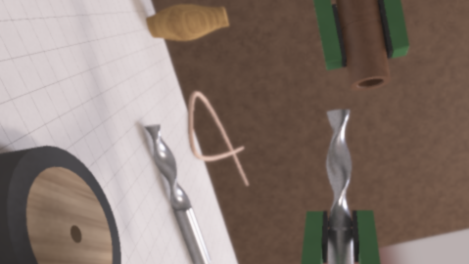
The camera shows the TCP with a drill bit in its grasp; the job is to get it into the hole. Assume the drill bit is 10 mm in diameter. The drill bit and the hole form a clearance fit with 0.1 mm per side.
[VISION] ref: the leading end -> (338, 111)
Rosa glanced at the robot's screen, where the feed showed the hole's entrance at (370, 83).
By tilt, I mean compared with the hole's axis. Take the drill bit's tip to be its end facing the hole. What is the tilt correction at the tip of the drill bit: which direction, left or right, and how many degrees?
Left, 9°
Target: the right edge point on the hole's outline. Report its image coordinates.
(382, 81)
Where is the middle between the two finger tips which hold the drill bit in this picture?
(340, 219)
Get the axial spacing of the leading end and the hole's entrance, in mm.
9.5 mm
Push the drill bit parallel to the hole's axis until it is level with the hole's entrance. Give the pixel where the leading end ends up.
(334, 87)
